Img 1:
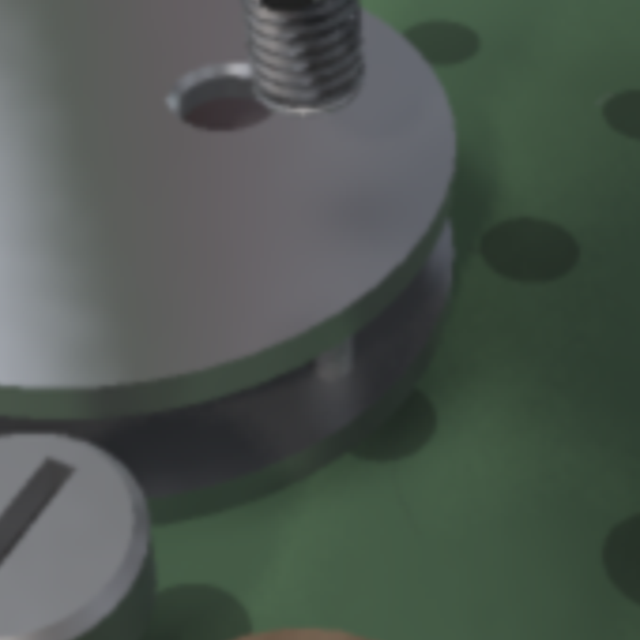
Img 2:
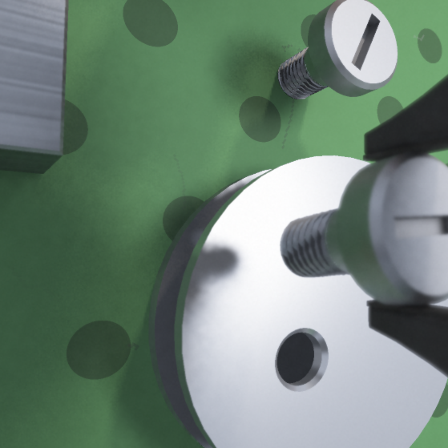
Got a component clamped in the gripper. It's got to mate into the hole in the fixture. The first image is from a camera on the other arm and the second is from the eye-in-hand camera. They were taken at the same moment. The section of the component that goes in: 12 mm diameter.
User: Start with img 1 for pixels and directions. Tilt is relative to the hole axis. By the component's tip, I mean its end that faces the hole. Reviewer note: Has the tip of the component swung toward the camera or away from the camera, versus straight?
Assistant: The tip has swung 3° away from the camera.
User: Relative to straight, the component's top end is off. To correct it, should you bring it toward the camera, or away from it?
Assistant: away
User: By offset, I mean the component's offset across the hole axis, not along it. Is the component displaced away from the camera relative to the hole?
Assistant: No
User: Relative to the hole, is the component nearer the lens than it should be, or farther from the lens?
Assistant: Nearer
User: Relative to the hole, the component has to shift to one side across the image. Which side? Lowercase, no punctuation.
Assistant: left
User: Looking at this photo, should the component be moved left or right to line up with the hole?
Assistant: It should be moved left.
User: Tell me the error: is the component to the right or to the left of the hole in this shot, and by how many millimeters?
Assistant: To the right, 9.5 millimeters
